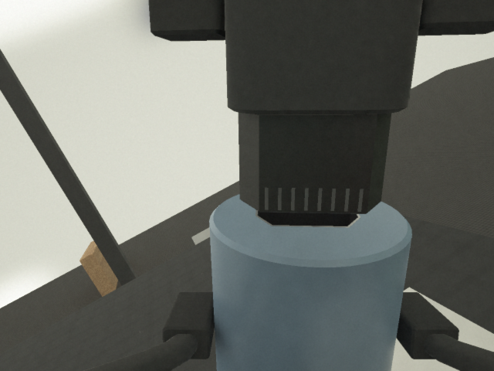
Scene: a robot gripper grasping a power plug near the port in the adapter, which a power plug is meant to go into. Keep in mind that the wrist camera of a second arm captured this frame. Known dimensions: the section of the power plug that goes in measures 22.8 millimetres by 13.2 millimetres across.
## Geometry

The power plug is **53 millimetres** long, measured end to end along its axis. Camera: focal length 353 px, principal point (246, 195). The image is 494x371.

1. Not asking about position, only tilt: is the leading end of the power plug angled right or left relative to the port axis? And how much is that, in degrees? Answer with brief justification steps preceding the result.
Leading end at (308, 199)
20 mm back along its center line: (314, 71)
If it were straight, that would be at (314, 71)
The difference has a component of 0.0 px right
At about 6.86 px/mm, that's 0.0 / 6.86 = 0.0 mm
Its back end leans asin(0.0 / 20) = 0° that way
Answer: 0°

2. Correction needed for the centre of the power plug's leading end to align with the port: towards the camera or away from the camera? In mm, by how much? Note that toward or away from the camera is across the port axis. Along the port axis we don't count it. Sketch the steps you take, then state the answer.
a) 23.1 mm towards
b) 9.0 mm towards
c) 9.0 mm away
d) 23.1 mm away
Leading end at (308, 199), port at (306, 214)
Gap along the axis ≈ 12.0 mm
Pushed straight in, it lands at (305, 262)
Its miss has a component of 47.3 px towards the camera
Scale that way ≈ 2.05 px/mm
Offset = 47.3 / 2.05 = 23.1 mm
Answer: d
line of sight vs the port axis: 68°
